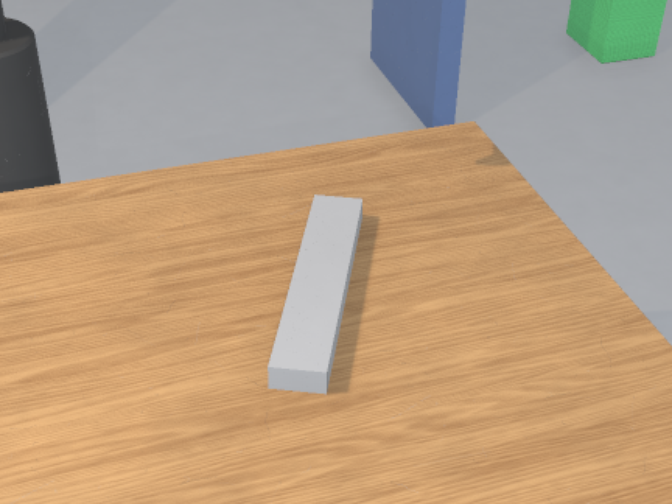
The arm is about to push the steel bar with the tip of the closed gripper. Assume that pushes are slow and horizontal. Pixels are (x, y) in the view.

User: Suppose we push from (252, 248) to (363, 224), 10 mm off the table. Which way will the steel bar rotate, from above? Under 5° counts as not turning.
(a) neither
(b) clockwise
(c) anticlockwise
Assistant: b
